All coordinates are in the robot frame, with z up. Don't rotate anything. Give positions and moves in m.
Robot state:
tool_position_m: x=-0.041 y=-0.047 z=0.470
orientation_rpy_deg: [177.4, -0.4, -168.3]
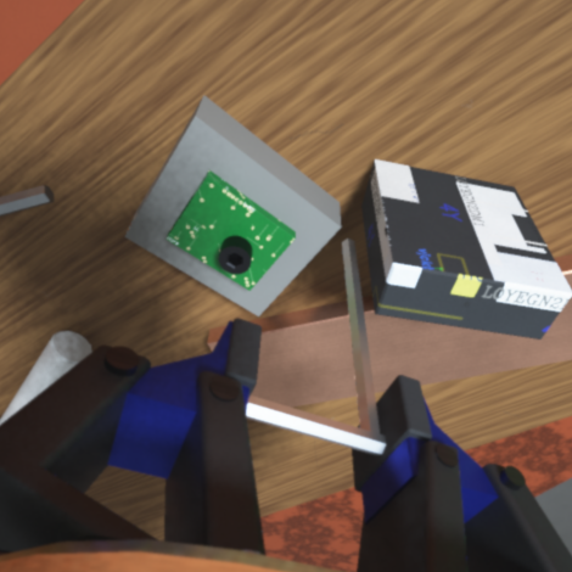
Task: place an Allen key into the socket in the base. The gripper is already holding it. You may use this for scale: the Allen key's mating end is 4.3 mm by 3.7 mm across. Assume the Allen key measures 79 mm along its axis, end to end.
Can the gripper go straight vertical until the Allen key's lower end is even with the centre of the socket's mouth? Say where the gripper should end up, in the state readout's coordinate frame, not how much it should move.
x=-0.041 y=-0.047 z=0.470
